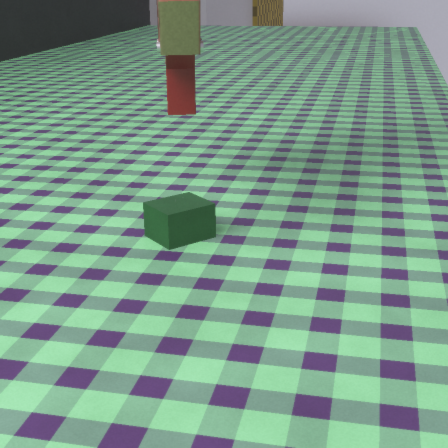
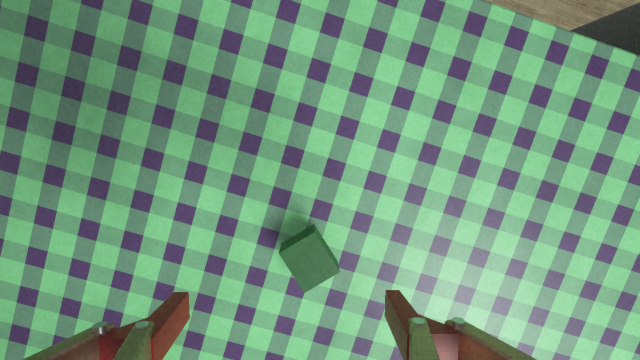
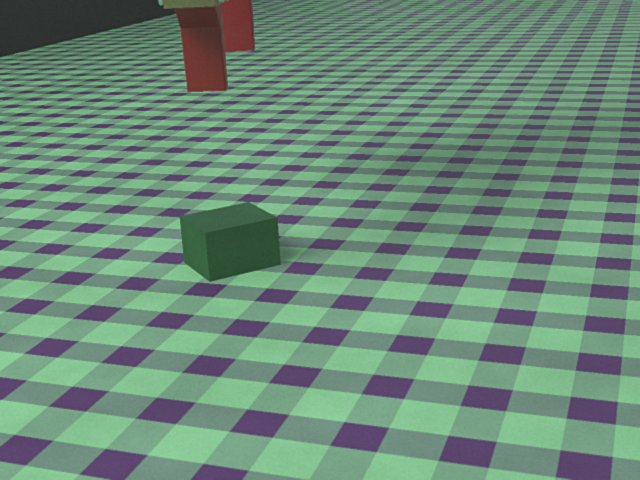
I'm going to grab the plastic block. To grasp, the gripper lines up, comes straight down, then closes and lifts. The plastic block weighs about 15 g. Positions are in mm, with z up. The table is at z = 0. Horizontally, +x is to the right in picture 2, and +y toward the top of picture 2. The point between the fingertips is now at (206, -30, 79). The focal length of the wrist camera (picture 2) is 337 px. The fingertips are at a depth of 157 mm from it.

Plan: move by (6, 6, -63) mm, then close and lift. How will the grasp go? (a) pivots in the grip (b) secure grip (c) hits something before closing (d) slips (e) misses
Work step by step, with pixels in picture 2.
Open fingertips: (232, 248) and (372, 247)
Their height above the table: 16 mm
Way in: clear.
The fingers overlap it by 4 mm from their tips.
Width at the pads: 33 mm
Once gripped, the pads press on it about 10° from head-on.
Weight: about 15 g
Center of mass: (309, 257), 8 mm horizontally from the middle of where it's gripped
The pads can hold that.
Answer: b
